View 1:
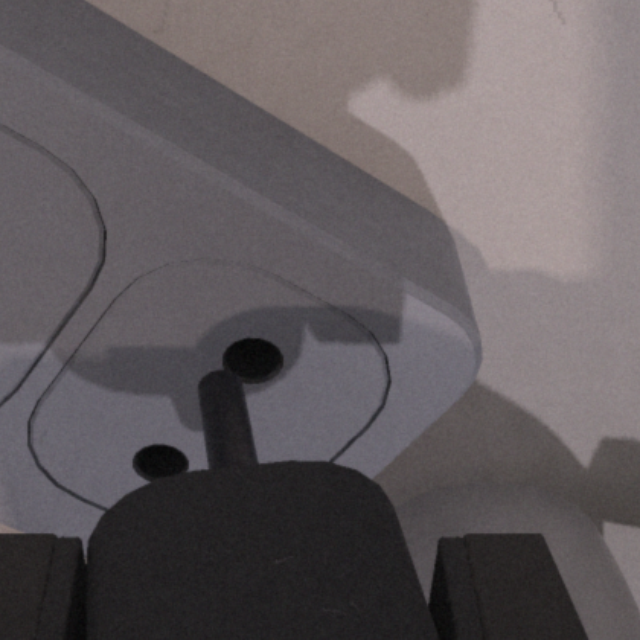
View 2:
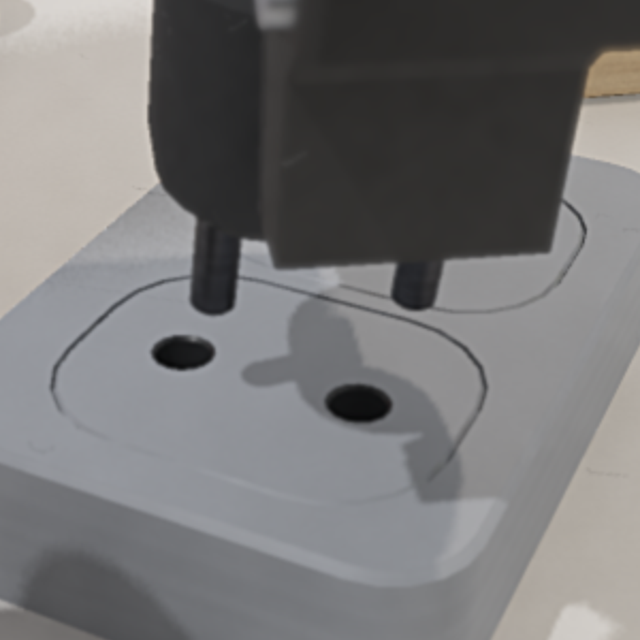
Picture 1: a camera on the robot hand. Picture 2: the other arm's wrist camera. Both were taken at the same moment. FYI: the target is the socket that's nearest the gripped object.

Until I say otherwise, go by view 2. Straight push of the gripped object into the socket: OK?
Not yet. Swing the gripped object's rear end 4° left and 8° farther from the camera, pivoting on its tip. Twist it 34° clockwise, as seen from its rear end. Move the gripped object 4.0 mm left and 1.6 mm farther from the camera. Then push it straight in.
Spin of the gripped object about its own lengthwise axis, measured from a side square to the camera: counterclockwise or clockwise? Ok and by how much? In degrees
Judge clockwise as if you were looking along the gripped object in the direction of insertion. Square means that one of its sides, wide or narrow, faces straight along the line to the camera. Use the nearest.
counterclockwise, 15°
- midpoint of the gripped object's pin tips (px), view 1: (222, 457)
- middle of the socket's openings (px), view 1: (204, 414)
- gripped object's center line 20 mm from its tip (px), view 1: (248, 621)
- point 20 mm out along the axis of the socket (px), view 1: (195, 563)
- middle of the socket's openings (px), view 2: (268, 377)
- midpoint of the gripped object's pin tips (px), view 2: (313, 302)
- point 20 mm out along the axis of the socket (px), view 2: (273, 195)
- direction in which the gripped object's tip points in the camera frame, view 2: [-0.07, 0.73, 0.68]
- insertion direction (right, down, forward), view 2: [0.00, 0.81, 0.58]
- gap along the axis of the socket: 9.8 mm
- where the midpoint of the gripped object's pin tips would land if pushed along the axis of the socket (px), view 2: (309, 388)
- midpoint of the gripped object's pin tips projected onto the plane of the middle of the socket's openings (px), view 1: (224, 390)
